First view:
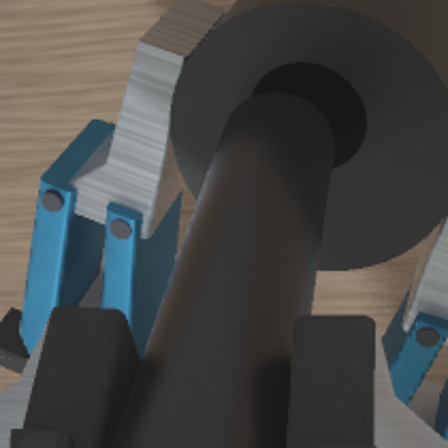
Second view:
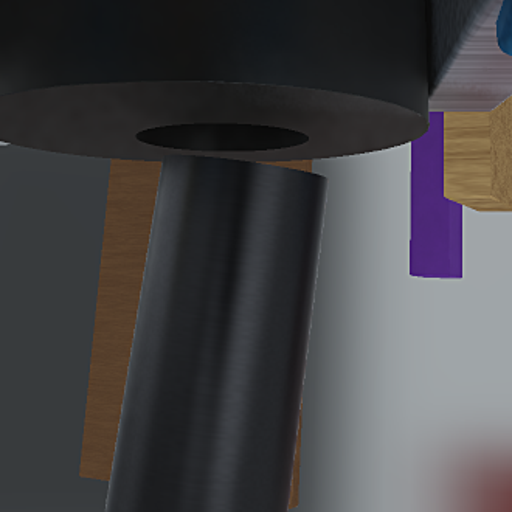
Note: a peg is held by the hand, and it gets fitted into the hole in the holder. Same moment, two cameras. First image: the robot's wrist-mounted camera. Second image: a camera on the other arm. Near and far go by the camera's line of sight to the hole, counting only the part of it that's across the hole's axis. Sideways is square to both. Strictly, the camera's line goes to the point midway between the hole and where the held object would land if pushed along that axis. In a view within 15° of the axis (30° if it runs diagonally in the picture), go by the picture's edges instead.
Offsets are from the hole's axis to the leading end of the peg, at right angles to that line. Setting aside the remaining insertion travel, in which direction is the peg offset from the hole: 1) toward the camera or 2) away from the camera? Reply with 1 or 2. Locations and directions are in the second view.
1
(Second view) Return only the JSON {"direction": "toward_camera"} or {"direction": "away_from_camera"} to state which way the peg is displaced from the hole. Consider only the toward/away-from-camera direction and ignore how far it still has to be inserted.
{"direction": "toward_camera"}
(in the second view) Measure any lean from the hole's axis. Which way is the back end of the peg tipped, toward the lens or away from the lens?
Away from the lens
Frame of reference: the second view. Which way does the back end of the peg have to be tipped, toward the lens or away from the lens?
Toward the lens
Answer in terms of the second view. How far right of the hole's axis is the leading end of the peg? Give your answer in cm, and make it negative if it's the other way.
0.28
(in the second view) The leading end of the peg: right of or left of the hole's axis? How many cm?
Right, 0.28 cm
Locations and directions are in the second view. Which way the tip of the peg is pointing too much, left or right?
It points too much to the right.
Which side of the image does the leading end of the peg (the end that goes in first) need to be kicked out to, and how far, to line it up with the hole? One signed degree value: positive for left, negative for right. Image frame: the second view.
7.3°
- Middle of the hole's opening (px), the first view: [307, 118]
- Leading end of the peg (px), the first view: [278, 143]
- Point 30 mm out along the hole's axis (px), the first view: [260, 206]
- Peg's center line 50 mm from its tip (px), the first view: [234, 319]
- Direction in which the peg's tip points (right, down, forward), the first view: [0.02, -0.35, 0.94]
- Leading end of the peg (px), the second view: [246, 168]
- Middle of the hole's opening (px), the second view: [222, 138]
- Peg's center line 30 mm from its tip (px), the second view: [206, 444]
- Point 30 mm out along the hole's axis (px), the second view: [217, 403]
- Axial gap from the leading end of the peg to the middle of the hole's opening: 0.42 cm
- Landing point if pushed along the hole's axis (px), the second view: [246, 132]
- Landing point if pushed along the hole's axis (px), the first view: [284, 132]
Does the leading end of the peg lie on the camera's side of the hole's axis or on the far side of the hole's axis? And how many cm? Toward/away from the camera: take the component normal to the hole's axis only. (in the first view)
Far side, 0.47 cm
